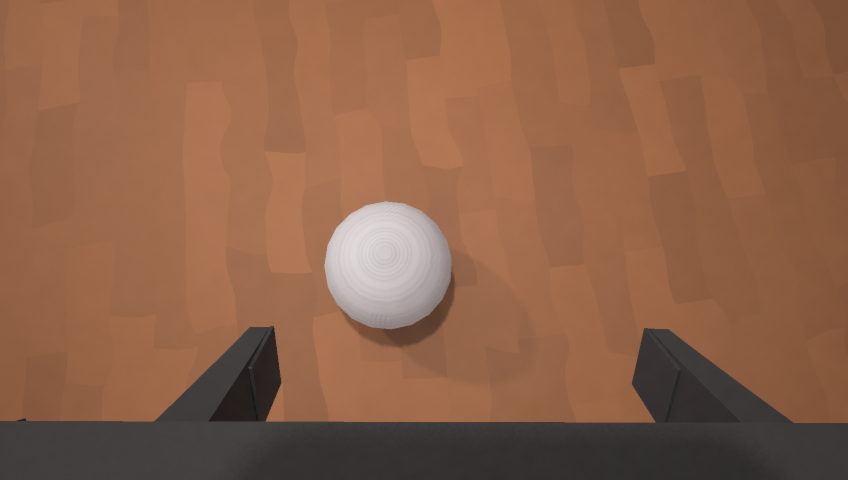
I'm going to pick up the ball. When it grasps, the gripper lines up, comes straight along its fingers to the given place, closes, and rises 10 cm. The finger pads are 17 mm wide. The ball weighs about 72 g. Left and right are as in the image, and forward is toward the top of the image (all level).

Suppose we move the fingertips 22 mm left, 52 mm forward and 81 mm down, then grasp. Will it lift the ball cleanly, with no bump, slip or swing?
No

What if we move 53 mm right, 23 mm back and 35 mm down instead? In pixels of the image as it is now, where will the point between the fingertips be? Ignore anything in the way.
(622, 430)

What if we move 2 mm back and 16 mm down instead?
(453, 361)

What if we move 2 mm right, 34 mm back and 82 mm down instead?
(447, 437)

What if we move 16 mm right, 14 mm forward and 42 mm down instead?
(494, 311)

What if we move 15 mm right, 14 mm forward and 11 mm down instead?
(507, 301)

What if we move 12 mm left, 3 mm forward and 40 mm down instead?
(412, 342)

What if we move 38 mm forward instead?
(456, 207)

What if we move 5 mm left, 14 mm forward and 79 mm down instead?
(428, 317)
